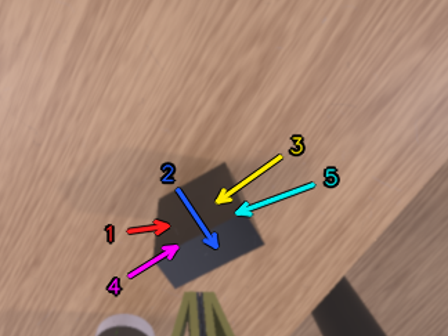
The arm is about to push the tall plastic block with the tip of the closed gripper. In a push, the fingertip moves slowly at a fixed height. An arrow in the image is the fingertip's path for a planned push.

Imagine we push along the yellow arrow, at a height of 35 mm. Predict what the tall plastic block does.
It slides along with almost no turn.
